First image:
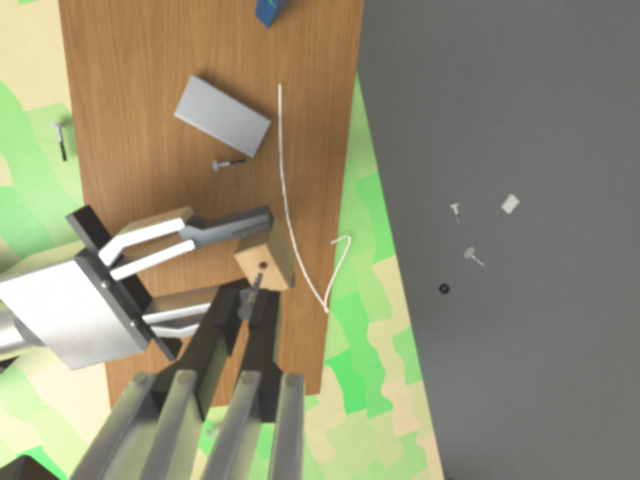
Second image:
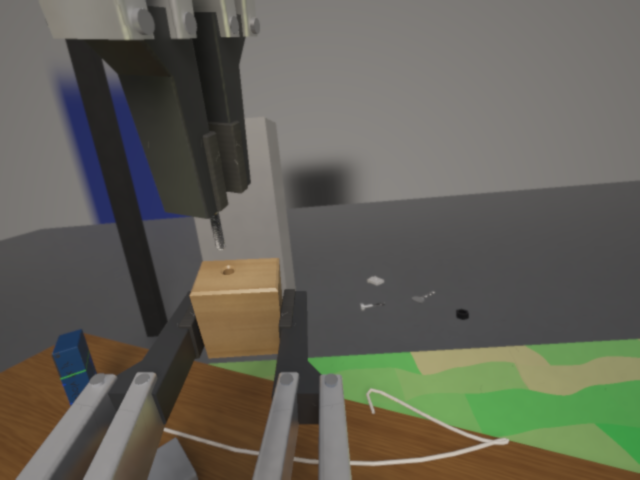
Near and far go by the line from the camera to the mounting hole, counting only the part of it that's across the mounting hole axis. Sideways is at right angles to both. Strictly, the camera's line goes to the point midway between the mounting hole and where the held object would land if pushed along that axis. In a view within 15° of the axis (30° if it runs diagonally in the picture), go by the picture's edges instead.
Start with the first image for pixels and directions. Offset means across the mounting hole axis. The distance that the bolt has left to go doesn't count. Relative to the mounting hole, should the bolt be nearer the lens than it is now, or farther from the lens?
Farther
